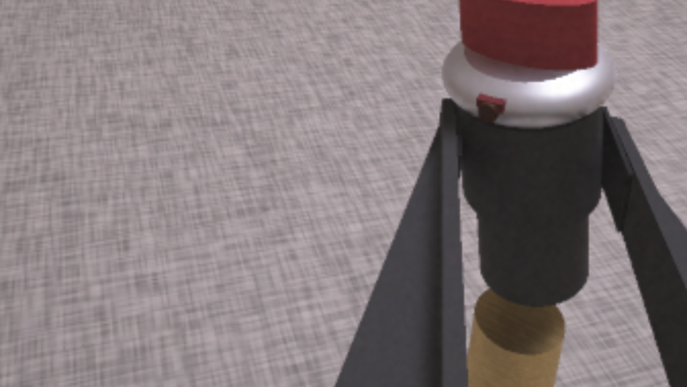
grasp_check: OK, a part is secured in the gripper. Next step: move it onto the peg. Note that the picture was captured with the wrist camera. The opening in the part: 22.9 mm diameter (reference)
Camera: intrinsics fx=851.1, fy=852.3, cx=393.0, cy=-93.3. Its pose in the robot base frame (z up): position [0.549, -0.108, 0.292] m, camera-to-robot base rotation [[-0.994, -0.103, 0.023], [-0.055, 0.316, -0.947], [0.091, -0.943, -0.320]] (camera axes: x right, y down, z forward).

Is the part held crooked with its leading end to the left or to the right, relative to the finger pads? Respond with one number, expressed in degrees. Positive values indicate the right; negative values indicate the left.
10

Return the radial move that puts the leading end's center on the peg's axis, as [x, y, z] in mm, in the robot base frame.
[2.5, 6.3, 0.0]

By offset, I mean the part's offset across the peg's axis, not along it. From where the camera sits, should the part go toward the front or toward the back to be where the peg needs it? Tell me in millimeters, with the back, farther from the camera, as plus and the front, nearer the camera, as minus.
-6.7 mm

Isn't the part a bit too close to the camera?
No

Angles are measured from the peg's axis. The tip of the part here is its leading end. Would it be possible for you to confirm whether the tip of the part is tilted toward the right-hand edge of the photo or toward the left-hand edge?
It is tilted toward the right-hand edge.

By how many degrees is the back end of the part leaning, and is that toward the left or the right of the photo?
9°, toward the left.

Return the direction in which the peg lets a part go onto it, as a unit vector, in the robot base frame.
[0.00, 0.00, -1.00]

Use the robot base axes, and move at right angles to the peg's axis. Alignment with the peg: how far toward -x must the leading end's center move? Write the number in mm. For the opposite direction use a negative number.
-2.5
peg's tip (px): [519, 317]
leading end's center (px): [533, 266]
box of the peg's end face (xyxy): [474, 284, 565, 355]
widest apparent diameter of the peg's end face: 94 px
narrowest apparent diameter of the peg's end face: 66 px
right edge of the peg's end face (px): [565, 330]
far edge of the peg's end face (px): [525, 286]
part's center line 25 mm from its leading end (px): [530, 177]
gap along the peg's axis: 9.5 mm
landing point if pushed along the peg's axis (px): [528, 298]
